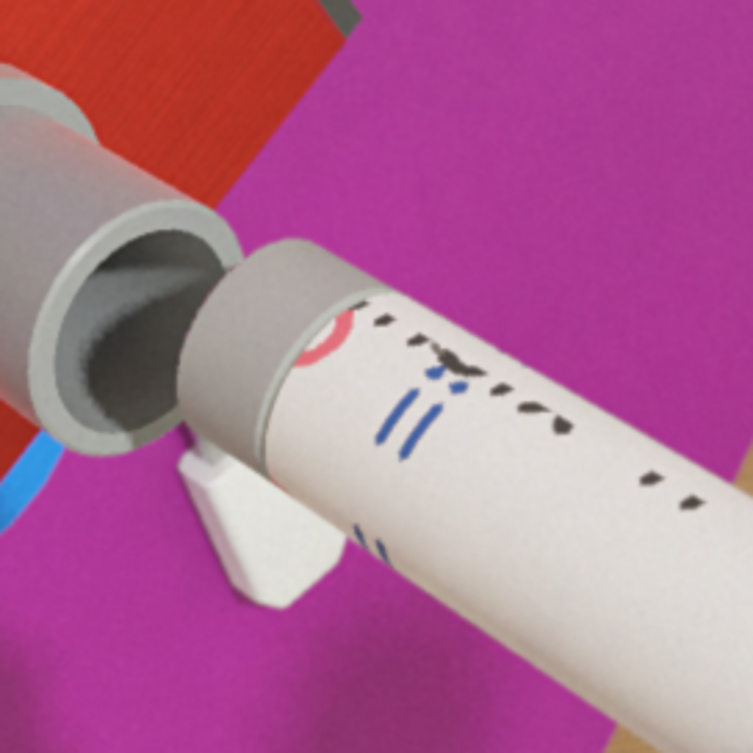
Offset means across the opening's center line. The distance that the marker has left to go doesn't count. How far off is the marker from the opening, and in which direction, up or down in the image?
4.0 mm up
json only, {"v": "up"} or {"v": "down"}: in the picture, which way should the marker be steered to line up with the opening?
{"v": "down"}
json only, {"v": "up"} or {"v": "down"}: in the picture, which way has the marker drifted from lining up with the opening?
{"v": "up"}
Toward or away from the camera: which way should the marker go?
Toward the camera
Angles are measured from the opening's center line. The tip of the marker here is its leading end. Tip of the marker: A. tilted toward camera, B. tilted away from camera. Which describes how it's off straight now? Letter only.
A
